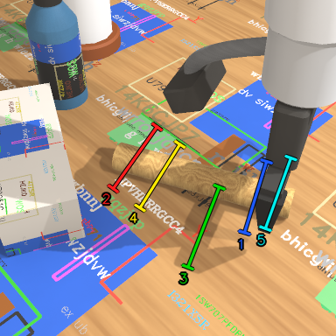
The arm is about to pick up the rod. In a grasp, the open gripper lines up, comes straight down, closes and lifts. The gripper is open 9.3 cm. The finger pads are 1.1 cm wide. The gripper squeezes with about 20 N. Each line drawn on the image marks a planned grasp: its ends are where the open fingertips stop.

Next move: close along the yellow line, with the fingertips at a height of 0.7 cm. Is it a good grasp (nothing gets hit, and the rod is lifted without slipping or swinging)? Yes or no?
Yes
